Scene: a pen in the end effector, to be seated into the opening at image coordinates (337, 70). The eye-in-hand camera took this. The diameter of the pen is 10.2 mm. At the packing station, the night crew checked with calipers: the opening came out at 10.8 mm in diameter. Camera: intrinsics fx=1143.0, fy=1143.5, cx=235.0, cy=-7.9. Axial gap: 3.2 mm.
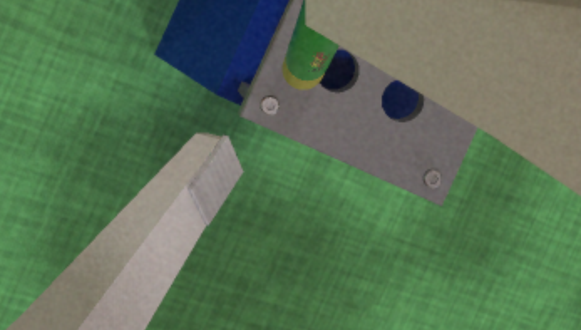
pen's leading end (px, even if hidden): (302, 69)
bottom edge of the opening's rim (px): (337, 92)
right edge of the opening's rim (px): (359, 70)
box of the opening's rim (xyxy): [316, 49, 359, 92]
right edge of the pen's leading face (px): (319, 69)
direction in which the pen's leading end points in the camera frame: [-0.02, 0.26, 0.97]
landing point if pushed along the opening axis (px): (300, 68)
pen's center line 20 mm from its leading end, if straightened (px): (316, 80)
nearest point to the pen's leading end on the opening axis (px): (340, 72)

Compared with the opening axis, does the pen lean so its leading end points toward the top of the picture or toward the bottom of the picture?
down

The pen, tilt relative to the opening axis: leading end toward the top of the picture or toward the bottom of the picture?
down

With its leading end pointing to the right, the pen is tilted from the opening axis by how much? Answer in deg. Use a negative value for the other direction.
4

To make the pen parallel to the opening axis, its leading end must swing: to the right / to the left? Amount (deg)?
left, 4°

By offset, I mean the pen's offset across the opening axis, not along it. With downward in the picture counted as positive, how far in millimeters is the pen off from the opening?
-0.7 mm

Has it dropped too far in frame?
No
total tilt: 18°
